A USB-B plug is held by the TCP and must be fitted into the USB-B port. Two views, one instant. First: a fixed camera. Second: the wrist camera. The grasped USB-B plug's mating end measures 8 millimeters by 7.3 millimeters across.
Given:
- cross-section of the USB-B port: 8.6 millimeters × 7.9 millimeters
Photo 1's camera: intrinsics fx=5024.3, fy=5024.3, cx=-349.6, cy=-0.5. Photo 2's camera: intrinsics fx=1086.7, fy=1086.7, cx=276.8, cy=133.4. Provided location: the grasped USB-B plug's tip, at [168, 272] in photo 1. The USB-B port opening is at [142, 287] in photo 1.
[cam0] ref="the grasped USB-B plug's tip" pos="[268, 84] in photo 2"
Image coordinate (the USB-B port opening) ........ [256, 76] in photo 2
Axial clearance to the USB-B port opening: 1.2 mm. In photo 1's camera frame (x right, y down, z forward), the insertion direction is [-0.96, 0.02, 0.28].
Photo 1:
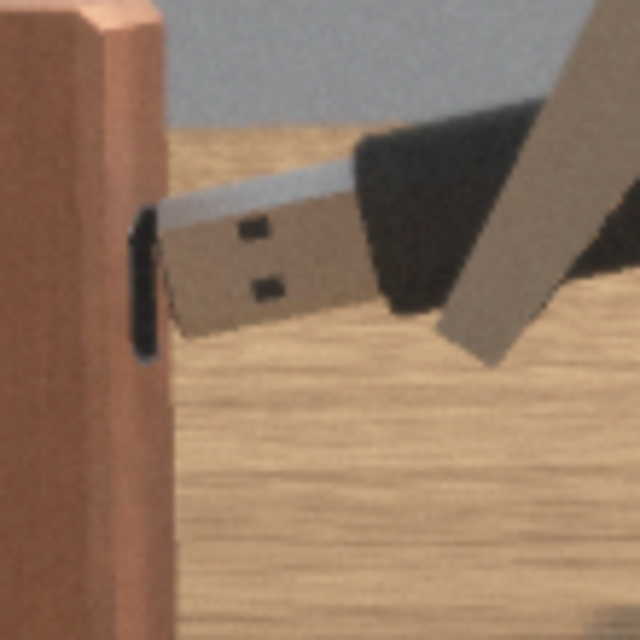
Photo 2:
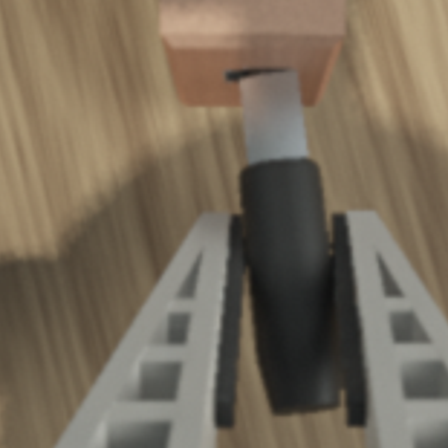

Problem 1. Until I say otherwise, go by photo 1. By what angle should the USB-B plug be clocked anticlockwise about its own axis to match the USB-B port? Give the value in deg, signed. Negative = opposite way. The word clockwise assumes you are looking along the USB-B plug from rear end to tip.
-3

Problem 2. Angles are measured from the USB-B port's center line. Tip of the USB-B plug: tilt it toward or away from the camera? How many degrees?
Away, 5°

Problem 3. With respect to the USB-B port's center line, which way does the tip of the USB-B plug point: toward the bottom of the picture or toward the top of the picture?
down

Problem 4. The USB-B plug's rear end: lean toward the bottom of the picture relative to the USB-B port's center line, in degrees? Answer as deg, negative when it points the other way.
-12

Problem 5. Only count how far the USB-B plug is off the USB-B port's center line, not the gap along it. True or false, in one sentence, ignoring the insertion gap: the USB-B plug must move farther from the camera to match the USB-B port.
False, it must not move farther from the camera.

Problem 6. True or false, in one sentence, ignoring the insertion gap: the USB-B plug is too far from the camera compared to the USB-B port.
True, it is too far from the camera.
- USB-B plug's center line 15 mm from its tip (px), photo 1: [424, 217]
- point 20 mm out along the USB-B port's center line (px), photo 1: [491, 286]
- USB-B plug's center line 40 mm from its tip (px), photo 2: [304, 399]
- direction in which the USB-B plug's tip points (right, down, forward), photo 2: [-0.11, -0.93, 0.36]
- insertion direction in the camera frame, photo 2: [-0.01, -0.99, 0.17]
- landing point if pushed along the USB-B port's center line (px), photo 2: [268, 74]
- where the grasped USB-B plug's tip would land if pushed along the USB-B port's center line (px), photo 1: [147, 272]

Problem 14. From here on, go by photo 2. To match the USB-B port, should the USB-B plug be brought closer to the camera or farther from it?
Farther

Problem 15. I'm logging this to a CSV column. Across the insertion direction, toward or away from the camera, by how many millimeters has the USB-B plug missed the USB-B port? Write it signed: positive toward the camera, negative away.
0.7
